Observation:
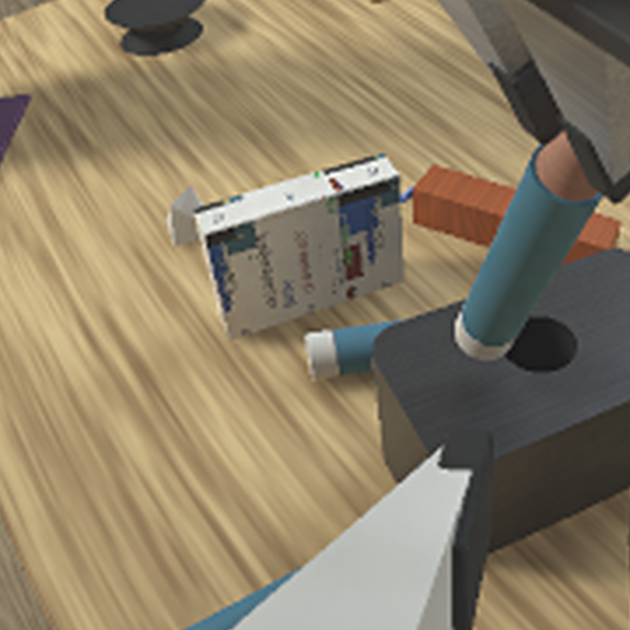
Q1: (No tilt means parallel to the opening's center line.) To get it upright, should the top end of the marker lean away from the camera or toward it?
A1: away
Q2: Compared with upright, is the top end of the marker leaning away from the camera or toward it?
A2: toward
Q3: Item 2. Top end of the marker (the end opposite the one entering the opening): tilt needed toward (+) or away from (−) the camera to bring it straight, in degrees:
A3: -17°
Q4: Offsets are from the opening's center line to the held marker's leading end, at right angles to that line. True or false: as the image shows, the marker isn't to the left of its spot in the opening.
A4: False
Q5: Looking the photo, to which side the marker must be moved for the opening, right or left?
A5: Right
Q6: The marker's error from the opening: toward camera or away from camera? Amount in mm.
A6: Toward camera, 9 mm.
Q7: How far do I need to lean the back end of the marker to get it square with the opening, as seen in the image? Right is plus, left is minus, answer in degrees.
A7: -12°
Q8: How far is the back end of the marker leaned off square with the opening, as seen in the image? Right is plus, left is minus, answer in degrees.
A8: 12°
